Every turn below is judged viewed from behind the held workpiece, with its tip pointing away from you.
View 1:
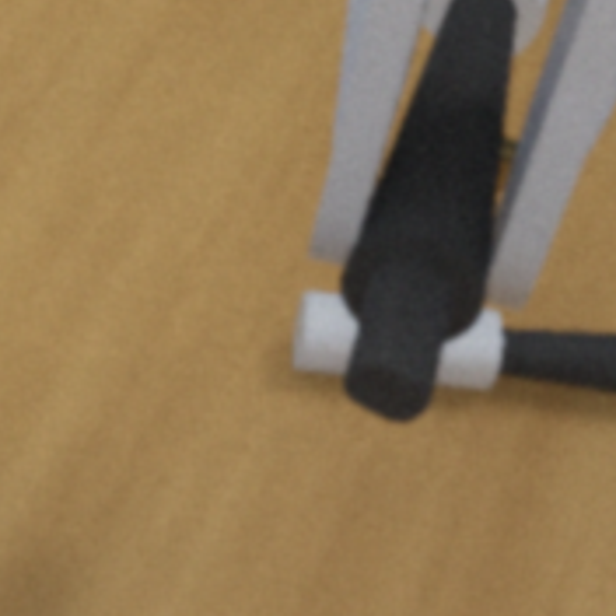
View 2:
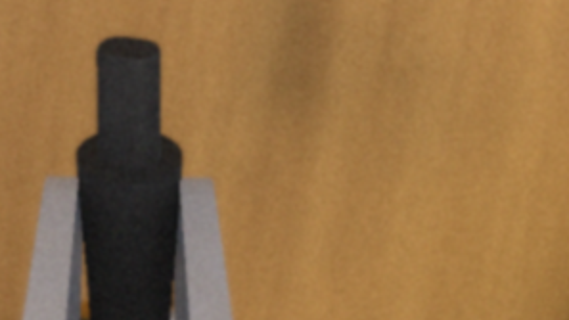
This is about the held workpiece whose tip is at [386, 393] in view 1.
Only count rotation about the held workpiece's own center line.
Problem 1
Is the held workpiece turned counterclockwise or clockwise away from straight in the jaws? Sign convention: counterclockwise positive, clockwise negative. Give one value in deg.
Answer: +18

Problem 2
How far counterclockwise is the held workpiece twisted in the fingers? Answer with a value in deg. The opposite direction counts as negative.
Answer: +18
